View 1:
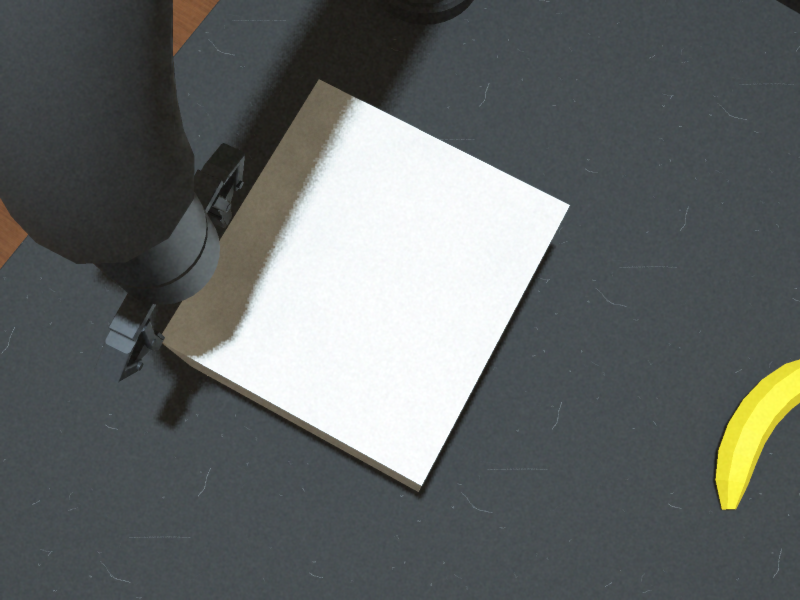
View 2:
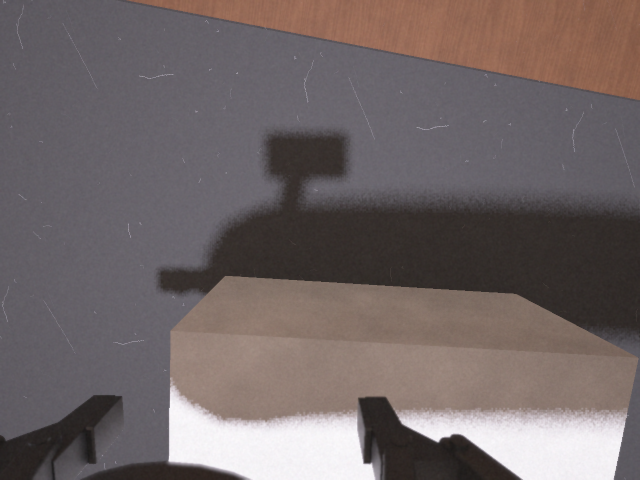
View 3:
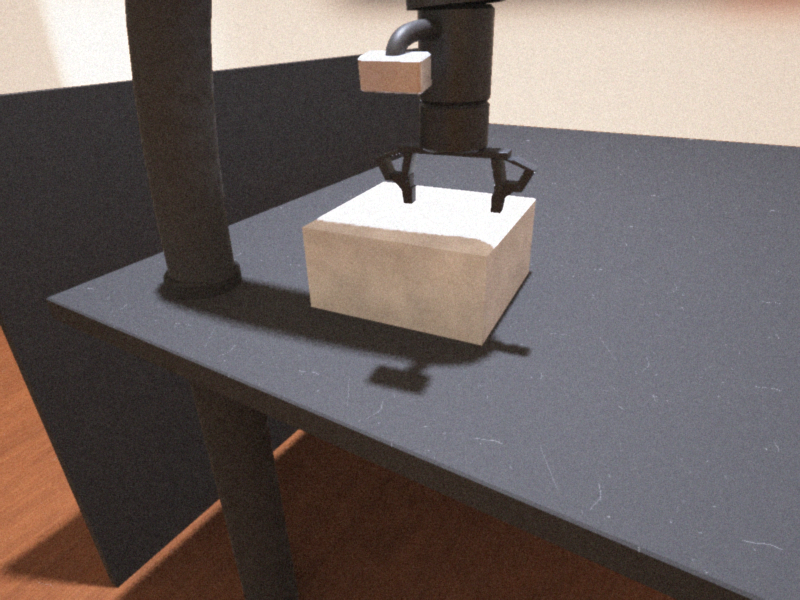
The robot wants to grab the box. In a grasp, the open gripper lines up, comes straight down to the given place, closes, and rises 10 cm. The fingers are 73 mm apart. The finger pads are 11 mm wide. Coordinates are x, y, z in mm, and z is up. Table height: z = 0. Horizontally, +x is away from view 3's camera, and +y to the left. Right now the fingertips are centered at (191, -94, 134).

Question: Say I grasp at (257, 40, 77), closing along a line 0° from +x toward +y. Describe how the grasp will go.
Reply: A finger hits the box on the way in.
